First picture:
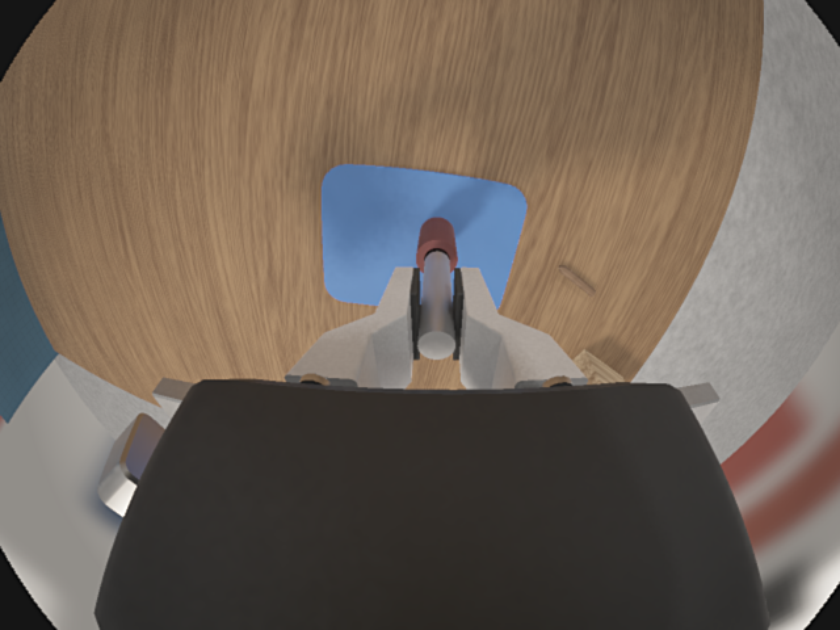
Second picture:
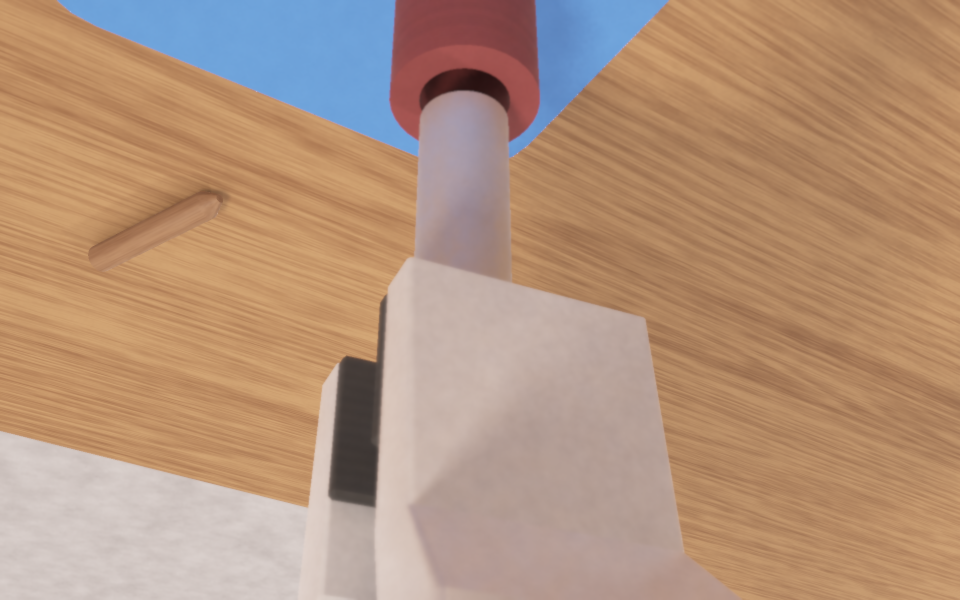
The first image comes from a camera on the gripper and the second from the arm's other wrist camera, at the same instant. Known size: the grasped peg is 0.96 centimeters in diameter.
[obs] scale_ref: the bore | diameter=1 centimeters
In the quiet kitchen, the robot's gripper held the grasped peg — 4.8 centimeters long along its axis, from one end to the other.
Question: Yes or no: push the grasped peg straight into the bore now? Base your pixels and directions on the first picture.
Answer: Yes. It's lined up and straight, so guide it straight in.
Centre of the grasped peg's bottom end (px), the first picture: [437, 262]
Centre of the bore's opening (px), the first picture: [436, 259]
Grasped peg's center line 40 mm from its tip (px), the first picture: [436, 327]
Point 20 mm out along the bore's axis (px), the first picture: [436, 285]
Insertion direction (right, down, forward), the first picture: [0.02, -0.58, 0.81]
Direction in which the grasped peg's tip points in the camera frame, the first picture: [0.02, -0.58, 0.81]
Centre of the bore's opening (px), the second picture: [464, 101]
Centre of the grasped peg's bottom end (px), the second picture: [464, 122]
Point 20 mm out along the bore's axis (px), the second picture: [463, 247]
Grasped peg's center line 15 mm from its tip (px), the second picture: [463, 232]
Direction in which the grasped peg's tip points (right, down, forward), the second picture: [0.00, -0.82, 0.57]
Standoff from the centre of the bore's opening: 3 mm
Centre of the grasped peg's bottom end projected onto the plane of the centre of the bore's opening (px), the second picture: [464, 102]
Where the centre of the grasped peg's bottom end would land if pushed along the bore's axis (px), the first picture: [437, 259]
